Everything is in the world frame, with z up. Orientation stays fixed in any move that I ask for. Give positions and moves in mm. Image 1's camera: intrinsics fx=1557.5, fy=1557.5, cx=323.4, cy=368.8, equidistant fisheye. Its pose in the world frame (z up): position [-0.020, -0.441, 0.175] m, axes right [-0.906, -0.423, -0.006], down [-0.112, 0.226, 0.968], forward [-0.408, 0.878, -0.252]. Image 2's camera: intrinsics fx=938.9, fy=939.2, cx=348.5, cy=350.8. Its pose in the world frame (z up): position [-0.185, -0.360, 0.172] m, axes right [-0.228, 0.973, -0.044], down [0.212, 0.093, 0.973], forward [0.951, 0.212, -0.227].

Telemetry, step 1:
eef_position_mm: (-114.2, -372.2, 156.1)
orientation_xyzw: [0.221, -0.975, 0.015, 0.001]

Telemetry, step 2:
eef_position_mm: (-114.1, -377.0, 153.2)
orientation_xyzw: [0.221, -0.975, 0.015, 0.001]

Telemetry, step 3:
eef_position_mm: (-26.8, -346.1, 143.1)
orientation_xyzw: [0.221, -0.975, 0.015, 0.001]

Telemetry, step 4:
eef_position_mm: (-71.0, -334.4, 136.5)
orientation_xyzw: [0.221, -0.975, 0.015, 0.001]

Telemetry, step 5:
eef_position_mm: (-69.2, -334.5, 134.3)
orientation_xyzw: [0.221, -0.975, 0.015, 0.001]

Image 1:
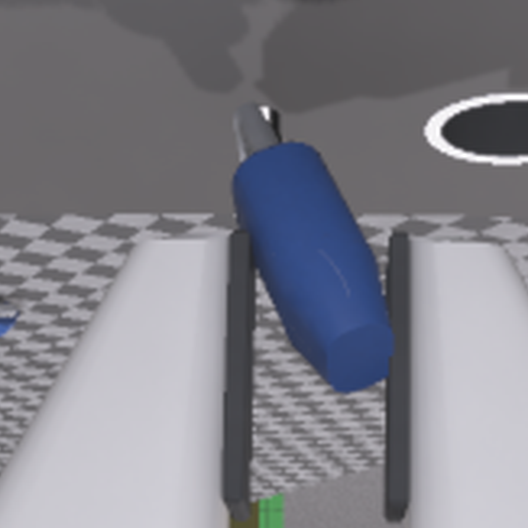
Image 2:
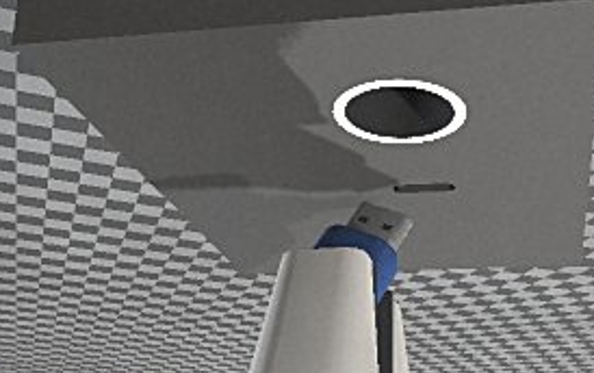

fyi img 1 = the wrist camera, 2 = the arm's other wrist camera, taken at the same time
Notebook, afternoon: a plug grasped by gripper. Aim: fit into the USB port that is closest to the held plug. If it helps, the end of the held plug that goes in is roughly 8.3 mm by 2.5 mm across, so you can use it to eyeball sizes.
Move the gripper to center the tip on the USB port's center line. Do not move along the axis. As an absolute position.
(-72.3, -330.2, 134.3)

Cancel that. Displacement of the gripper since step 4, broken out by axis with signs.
(1.8, -0.1, -2.2)
